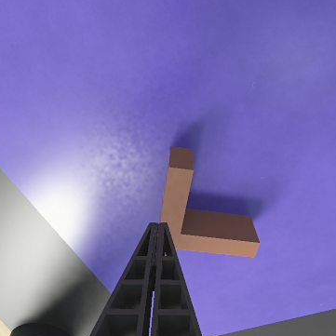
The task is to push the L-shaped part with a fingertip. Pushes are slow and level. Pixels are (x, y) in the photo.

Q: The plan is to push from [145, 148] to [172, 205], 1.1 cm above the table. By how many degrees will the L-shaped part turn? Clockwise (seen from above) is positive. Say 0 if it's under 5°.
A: 0
